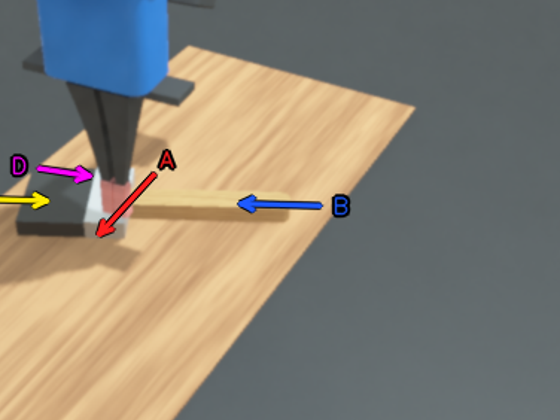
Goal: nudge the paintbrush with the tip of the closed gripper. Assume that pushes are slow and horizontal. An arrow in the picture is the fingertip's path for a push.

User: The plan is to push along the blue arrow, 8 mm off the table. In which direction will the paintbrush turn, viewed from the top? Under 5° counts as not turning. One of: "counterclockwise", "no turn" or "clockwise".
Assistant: no turn
